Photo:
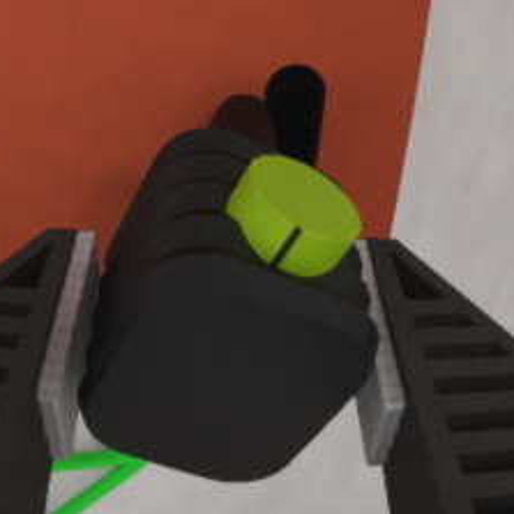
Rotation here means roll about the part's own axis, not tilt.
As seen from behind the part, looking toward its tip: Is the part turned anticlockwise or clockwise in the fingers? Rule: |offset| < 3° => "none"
clockwise
